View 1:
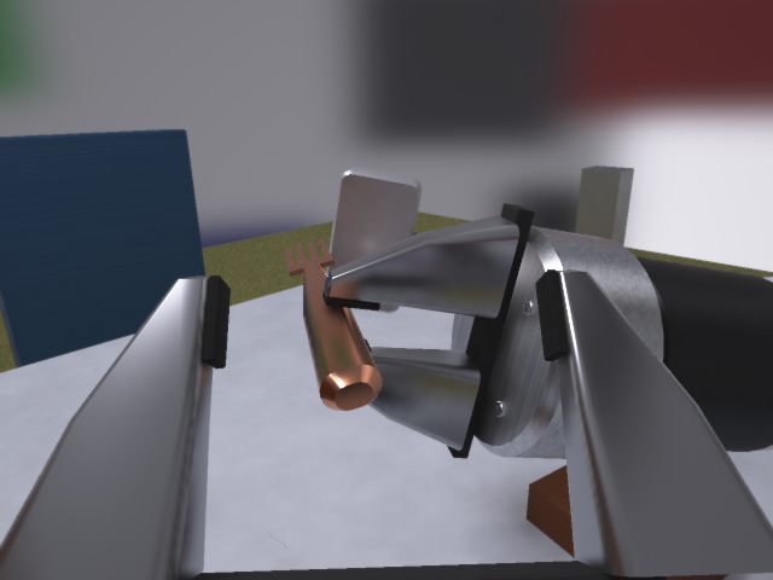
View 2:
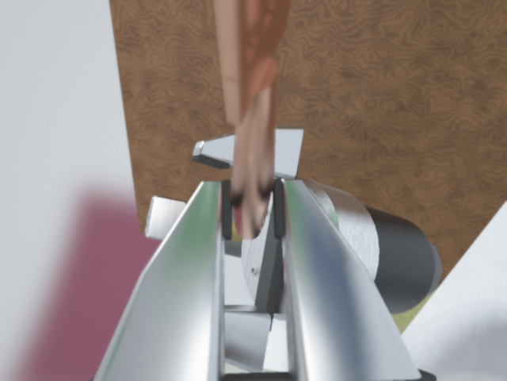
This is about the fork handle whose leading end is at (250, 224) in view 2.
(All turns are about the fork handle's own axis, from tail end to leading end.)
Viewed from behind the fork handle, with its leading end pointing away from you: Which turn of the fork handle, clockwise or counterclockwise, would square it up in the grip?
counterclockwise

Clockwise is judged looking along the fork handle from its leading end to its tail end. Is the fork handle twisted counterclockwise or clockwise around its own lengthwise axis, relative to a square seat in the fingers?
counterclockwise
